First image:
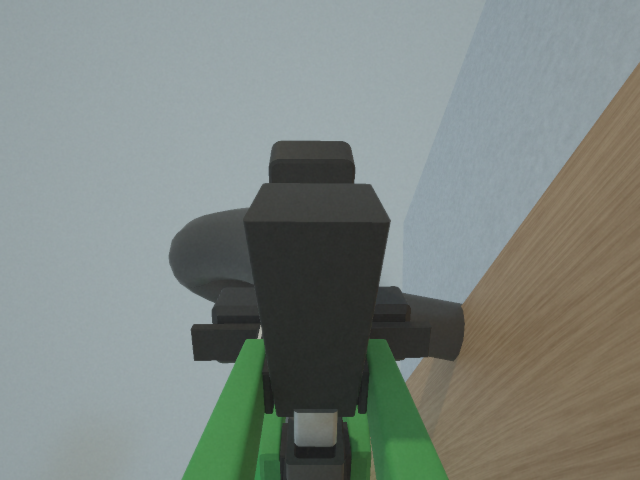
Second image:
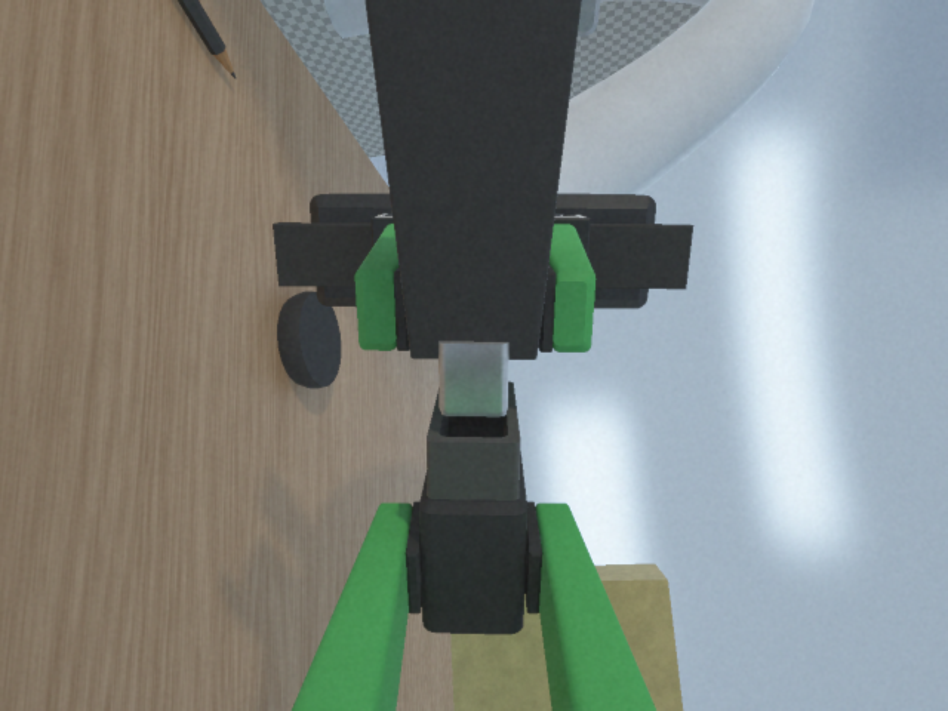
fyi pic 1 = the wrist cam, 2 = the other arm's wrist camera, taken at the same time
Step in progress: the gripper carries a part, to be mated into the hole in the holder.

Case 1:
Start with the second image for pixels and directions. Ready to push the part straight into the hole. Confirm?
Yes. It's lined up and straight, so slide it straight in.
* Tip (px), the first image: [315, 410]
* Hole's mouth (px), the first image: [315, 419]
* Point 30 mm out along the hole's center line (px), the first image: [315, 335]
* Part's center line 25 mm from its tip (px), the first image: [316, 340]
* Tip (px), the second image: [475, 390]
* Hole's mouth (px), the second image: [475, 407]
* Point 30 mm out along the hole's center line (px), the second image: [475, 243]
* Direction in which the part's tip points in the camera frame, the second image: [0.00, 0.96, 0.29]
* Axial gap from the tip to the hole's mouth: 3.4 mm
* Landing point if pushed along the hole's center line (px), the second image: [475, 407]
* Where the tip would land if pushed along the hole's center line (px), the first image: [315, 419]
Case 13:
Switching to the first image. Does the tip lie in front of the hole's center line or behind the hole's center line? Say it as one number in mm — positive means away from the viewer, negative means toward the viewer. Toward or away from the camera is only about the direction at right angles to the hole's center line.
0.0
